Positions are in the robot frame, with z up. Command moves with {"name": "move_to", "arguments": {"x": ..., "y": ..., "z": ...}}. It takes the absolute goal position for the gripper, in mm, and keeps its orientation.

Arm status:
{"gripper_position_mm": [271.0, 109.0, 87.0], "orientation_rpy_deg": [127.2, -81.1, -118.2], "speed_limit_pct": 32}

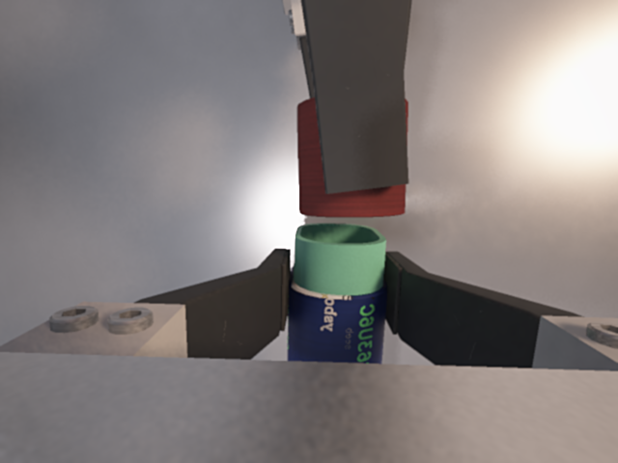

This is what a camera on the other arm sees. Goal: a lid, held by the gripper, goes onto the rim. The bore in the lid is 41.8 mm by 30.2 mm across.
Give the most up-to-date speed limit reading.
32%
